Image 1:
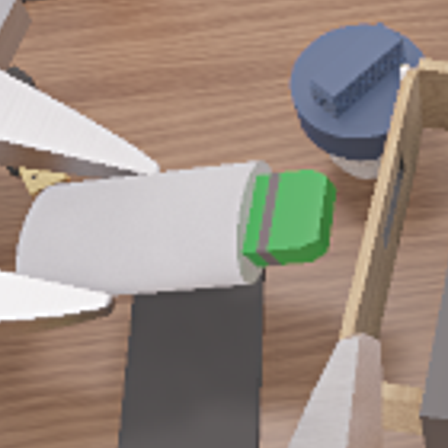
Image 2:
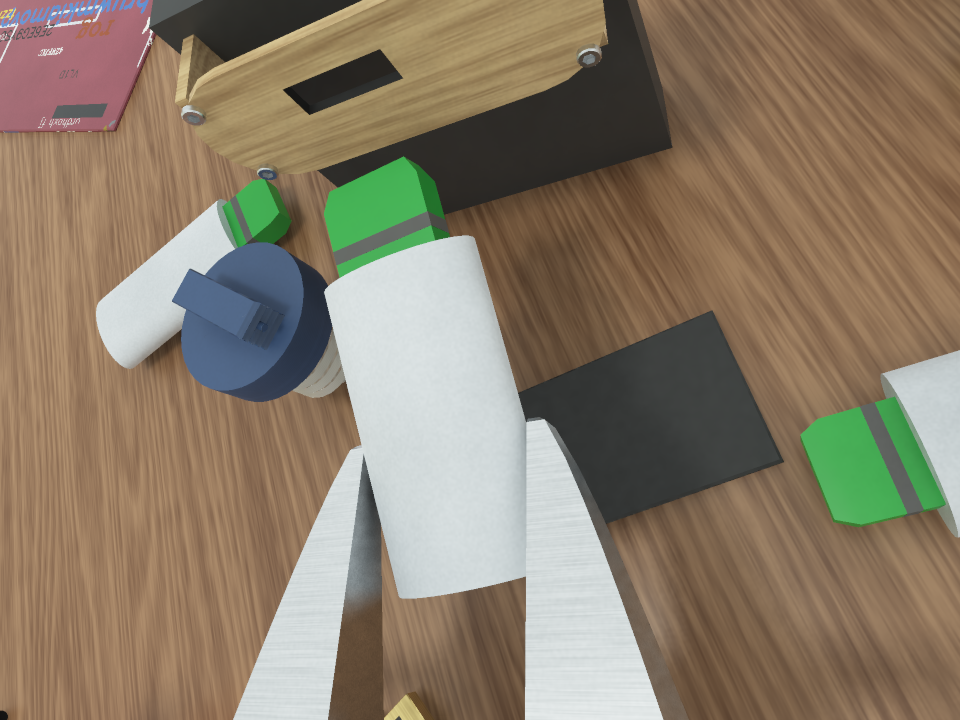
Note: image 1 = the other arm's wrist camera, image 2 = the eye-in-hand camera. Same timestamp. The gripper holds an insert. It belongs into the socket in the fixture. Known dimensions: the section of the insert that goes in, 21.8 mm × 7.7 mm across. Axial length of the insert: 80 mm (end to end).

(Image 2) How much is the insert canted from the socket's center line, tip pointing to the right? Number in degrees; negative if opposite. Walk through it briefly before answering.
Tip at (374, 178)
50 mm back along its center line: (437, 421)
If it were straight, that would be at (372, 422)
The difference has a component of 68.9 px to the right
At about 5.5 px/mm, that's 68.9 / 5.5 = 12.5 mm
Its rear end leans asin(12.5 / 50) = 14° that way, so its tip points to the left
Answer: -14
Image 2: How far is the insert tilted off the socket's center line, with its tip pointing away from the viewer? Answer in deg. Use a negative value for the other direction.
-9
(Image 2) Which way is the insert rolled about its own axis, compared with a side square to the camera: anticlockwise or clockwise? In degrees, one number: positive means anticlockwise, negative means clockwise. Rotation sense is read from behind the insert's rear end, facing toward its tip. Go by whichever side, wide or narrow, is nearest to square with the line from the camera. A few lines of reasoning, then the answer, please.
Across its tip, its midline runs from (338, 195) to (411, 161)
Square to the camera, that would run from (330, 189) to (417, 168)
So it's rolled about 27° anticlockwise
Answer: 27
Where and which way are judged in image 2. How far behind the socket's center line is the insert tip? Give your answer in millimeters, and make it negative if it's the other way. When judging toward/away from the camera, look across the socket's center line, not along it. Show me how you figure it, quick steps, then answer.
Image 2: tip at (374, 178), socket at (342, 84)
Image 1: tip at (327, 213), socket at (383, 199)
Let g be the gap along the axis, d the offset away from image 2's camera, and s the offset to the right in image 2
s ≈ 6.4 mm
In image 2 it looks 16.9 mm out along the axis: 0.75 g + 0.66 d - 0.02 s = 16.9
In image 1 it looks 12.9 mm out along the axis: 0.99 g - 0.17 d - 0.02 s = 12.9
Solving: g = 14.7 mm, d = 9.1 mm
Answer: 9.1
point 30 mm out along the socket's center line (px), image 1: (256, 181)
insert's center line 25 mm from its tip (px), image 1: (234, 223)
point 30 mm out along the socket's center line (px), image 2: (338, 219)
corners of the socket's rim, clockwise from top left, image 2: (282, 89), (380, 48), (403, 78), (309, 115)
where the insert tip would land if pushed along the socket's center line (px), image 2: (374, 118)
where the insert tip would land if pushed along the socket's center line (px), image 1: (387, 222)
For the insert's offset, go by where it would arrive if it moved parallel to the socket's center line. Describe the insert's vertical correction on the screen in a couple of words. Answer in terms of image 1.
Move it up
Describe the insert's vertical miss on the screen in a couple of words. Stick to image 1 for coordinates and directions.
Too far down
